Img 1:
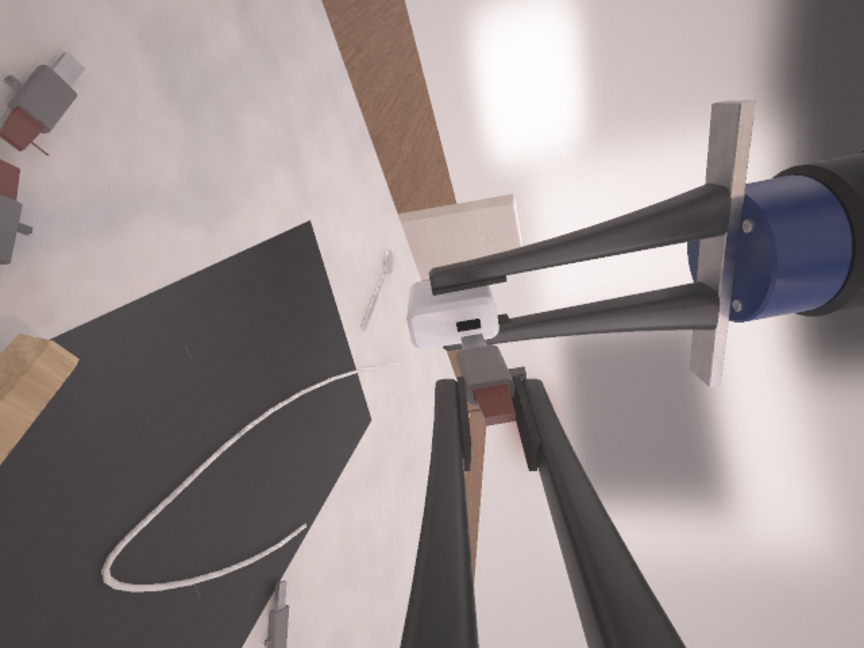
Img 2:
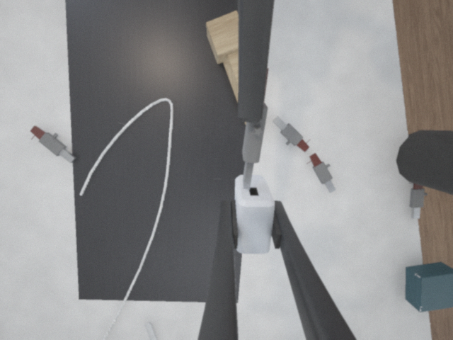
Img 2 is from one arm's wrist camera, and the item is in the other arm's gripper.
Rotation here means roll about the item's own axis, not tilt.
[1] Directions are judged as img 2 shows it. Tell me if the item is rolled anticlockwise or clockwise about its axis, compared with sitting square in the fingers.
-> Anticlockwise
